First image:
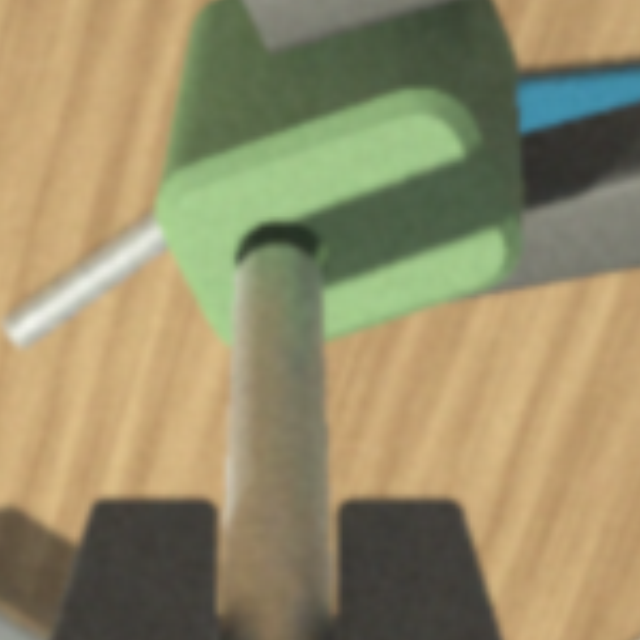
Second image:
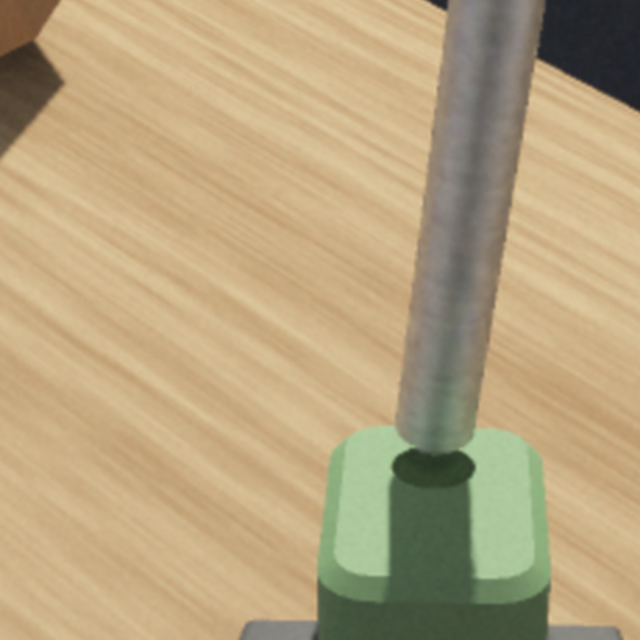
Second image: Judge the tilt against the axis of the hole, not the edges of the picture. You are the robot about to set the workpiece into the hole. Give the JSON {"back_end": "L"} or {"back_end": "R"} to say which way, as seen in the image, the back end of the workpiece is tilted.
{"back_end": "R"}

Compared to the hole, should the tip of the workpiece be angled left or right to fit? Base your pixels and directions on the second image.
Right.

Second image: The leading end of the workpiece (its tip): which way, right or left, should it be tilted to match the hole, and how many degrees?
Right, 6°

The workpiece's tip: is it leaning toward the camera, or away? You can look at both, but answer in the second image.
away

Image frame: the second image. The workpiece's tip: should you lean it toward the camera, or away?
toward

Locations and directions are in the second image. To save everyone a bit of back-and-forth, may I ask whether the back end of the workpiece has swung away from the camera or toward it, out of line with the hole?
Toward
